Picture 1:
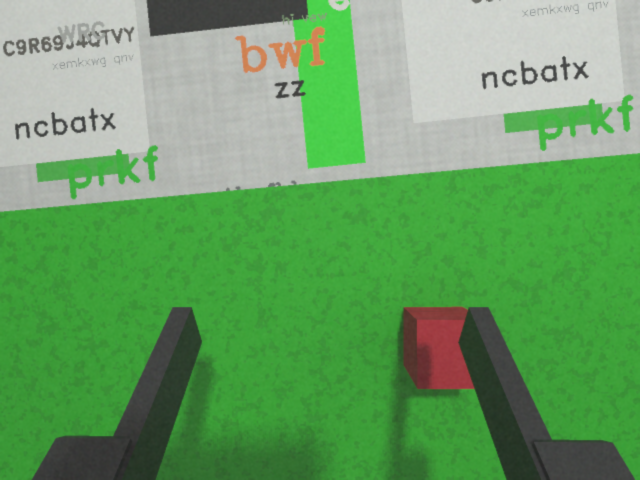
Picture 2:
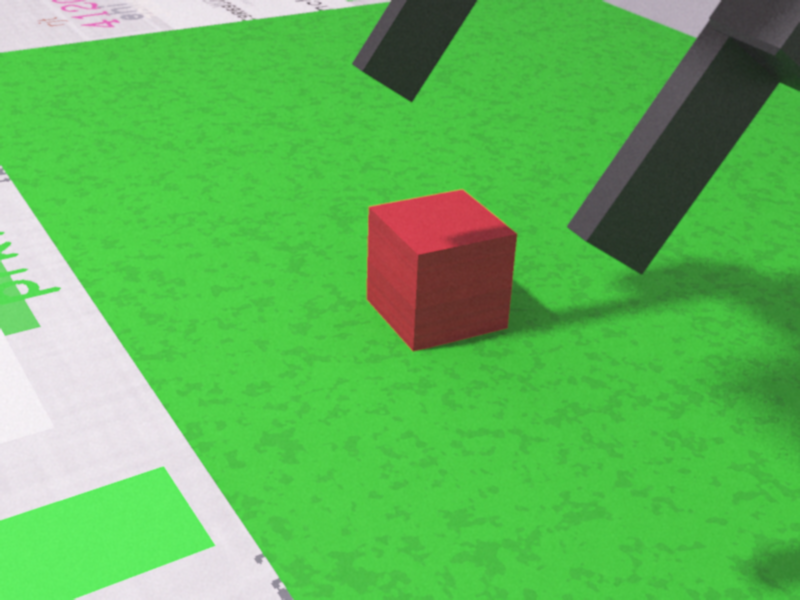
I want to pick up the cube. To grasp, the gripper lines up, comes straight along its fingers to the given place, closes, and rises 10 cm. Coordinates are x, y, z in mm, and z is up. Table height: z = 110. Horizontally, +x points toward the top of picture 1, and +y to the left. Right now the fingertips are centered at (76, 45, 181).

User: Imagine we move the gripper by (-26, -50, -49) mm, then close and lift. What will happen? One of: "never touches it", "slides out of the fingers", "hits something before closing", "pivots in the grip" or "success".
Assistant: success

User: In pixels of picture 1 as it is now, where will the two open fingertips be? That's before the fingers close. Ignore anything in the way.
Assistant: (352, 359) and (541, 360)

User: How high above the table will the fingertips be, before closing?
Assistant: 22 mm

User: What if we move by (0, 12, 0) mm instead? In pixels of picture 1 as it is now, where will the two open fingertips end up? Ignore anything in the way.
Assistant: (158, 324) and (422, 324)

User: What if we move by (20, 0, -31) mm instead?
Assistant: (225, 253) and (434, 253)

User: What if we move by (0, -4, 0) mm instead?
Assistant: (210, 324) and (476, 325)
